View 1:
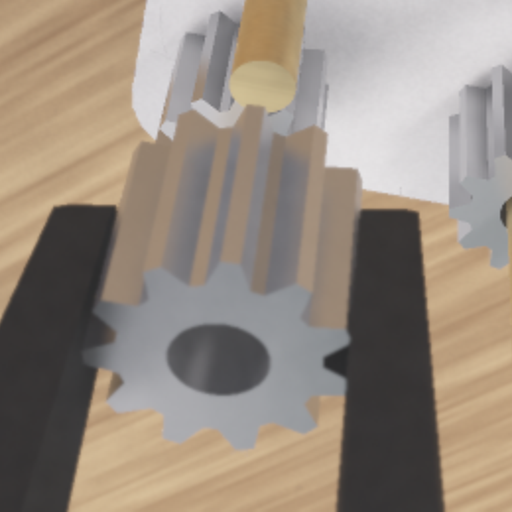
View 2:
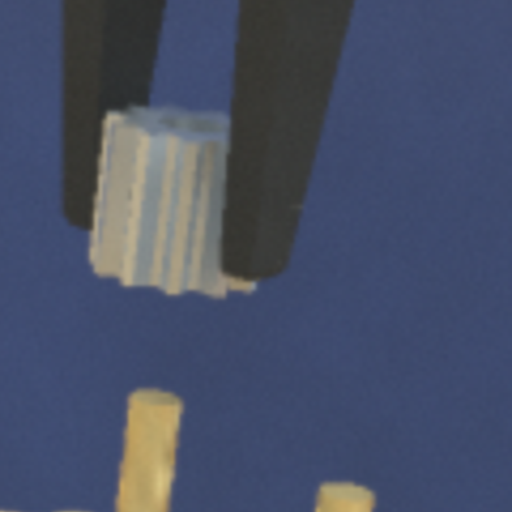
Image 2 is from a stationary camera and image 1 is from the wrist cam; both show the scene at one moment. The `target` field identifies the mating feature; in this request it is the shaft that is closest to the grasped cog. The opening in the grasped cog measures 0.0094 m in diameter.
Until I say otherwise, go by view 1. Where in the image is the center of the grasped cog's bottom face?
[244, 198]

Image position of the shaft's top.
[262, 87]

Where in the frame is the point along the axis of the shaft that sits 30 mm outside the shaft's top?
[231, 286]

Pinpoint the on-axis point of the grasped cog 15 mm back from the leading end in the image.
[226, 309]

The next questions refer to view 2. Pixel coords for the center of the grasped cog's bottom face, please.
[174, 273]

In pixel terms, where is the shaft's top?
[156, 398]

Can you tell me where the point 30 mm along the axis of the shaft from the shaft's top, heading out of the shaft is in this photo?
[182, 192]

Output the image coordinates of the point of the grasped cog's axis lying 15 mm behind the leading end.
[187, 168]

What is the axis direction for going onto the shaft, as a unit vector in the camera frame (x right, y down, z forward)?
[-0.10, 0.91, 0.41]

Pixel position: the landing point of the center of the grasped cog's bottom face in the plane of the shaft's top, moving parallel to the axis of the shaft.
[158, 397]

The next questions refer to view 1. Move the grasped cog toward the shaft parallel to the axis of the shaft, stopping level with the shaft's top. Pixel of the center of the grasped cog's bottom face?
[262, 83]
